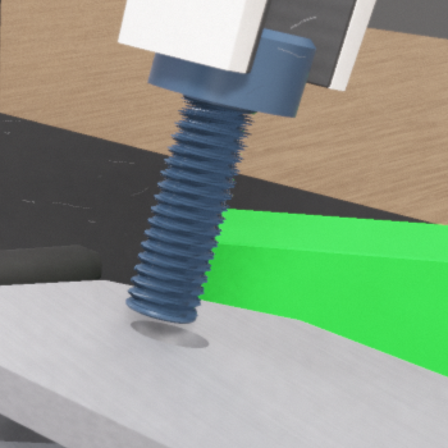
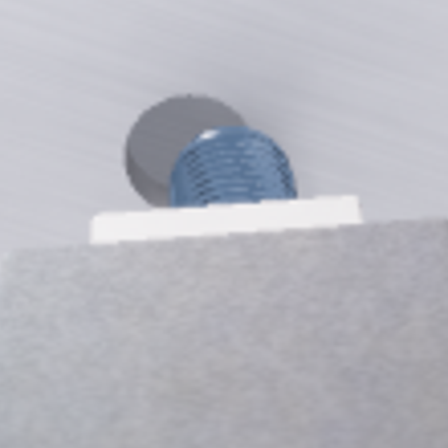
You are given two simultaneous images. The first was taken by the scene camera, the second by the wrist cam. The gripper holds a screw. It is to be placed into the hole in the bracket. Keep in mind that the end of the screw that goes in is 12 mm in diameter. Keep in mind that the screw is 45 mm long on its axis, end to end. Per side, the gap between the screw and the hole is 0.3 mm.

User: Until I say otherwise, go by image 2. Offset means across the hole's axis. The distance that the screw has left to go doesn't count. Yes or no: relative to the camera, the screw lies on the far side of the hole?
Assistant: Yes

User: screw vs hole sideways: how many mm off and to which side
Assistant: 4 mm, right
